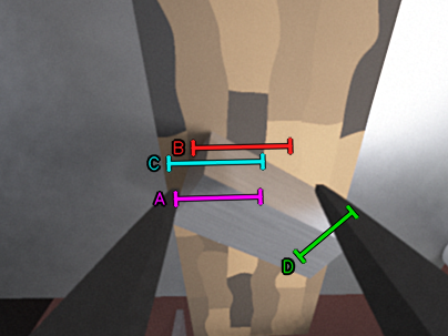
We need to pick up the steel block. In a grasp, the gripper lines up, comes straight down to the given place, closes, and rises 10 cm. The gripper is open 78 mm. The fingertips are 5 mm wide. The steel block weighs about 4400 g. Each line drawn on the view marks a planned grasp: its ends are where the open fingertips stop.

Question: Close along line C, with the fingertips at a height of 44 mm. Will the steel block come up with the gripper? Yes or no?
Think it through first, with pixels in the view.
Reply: Open fingertips: (168, 163) and (262, 161)
Way in: clear.
The fingers overlap it by 32 mm from their tips.
They meet a corner or a slope.
That's too steep for friction to hold.
Answer: No
